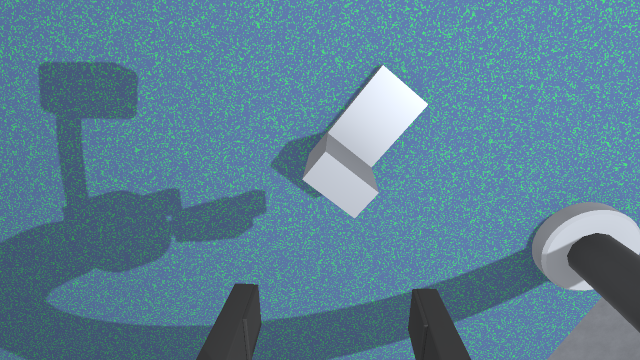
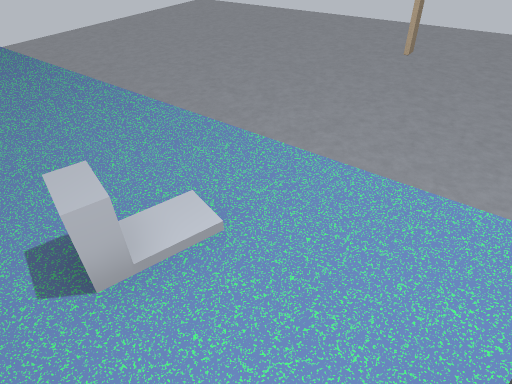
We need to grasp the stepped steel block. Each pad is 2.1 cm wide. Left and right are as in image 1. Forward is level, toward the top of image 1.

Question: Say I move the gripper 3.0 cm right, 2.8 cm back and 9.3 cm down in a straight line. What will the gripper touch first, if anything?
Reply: Nothing
